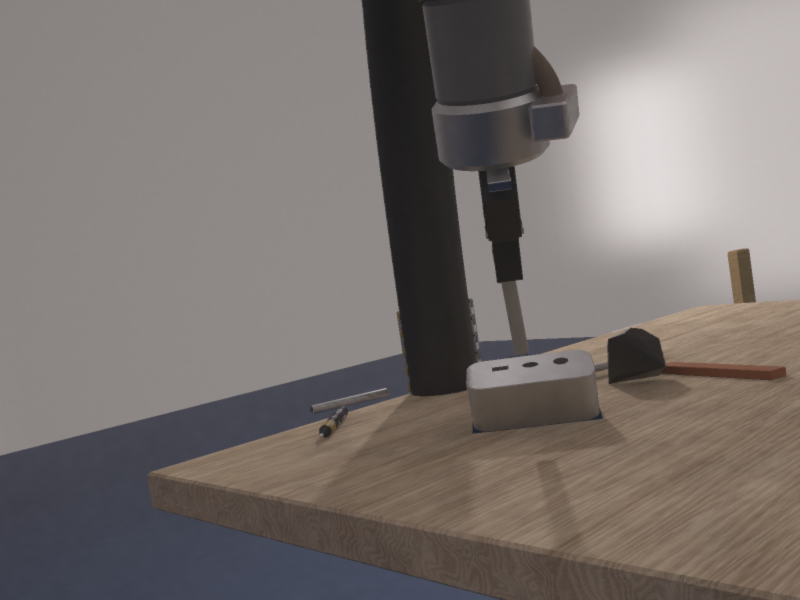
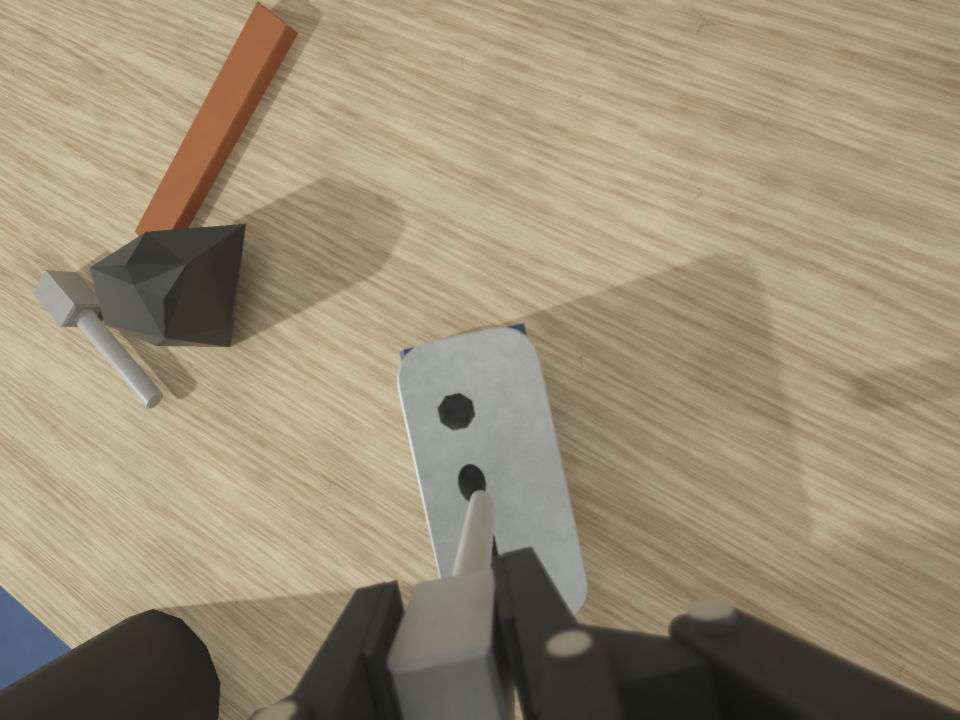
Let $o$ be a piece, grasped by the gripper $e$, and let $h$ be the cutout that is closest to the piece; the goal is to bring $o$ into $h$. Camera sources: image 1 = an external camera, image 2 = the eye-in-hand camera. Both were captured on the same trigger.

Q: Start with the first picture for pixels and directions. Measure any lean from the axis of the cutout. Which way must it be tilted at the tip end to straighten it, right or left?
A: left
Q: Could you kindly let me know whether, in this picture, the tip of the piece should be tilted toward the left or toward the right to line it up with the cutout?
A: The tip should be tilted toward the left.
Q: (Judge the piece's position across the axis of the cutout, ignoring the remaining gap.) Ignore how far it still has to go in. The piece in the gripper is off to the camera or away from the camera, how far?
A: To the camera, 2.3 mm.
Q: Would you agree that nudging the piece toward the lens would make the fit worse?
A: Yes
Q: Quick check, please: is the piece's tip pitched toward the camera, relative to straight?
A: Yes
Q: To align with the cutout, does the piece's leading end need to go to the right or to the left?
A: right
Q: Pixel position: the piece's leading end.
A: (521, 353)
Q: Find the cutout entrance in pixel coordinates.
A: (530, 364)
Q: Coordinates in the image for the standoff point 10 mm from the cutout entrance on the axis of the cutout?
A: (528, 353)
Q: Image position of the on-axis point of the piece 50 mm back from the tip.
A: (510, 291)
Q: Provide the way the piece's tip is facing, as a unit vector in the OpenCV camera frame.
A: [0.22, 0.93, 0.29]
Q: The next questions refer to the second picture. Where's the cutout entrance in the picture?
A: (472, 483)
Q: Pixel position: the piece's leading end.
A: (482, 507)
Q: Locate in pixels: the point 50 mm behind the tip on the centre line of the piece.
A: (469, 588)
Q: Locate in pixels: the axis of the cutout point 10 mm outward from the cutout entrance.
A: (471, 491)
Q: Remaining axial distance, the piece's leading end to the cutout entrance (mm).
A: 11.6 mm
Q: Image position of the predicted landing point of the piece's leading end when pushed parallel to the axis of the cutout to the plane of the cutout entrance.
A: (482, 497)
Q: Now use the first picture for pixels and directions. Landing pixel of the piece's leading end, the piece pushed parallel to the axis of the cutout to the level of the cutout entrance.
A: (523, 366)
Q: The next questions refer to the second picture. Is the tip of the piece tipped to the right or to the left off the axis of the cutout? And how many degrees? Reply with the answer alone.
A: right, 3°
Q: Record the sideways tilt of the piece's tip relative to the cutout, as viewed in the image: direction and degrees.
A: Right, 3°
